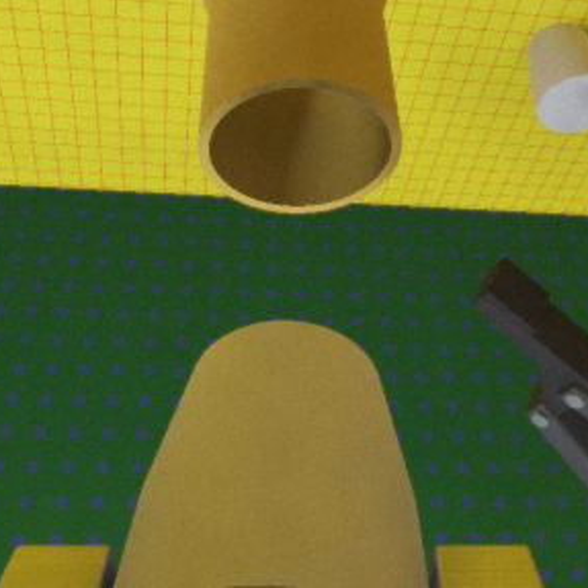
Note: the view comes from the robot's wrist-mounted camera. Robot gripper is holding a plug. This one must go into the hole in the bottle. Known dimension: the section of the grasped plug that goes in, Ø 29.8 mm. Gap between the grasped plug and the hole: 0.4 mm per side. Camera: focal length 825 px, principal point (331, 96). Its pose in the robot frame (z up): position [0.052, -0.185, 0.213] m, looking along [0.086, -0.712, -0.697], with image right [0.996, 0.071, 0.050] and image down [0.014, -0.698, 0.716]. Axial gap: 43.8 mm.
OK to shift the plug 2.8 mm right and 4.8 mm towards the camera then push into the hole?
Not yet. That move goes the wrong way. Swing the plug's back end 3° right and 18° away from the camera, pivoting on its leading end. Move the plug 2.8 mm right and 4.8 mm away from the camera. Then slide it straight in.
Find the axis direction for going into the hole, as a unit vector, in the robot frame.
[0.00, 0.00, -1.00]
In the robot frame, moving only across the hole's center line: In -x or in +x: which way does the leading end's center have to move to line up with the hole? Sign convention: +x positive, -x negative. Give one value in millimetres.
3.1
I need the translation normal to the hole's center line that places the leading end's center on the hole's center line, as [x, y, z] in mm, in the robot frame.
[3.1, -4.7, 0.0]
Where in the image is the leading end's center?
(286, 392)
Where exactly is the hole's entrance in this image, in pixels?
(300, 151)
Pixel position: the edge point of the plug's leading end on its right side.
(380, 392)
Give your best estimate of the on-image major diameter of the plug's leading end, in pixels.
189
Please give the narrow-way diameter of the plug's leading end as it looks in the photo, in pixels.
135
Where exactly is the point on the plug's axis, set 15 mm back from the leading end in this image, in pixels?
(279, 499)
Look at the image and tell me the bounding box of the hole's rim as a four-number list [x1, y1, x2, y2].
[209, 87, 391, 206]
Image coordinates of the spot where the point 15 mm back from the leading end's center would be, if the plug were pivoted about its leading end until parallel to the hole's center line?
(287, 520)
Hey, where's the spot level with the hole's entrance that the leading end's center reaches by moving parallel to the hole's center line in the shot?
(282, 133)
